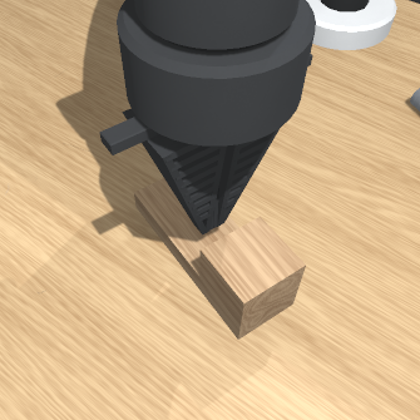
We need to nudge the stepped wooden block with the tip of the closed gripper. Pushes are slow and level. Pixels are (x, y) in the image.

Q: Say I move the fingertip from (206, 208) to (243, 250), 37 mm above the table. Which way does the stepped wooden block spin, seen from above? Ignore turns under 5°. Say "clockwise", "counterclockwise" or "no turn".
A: no turn
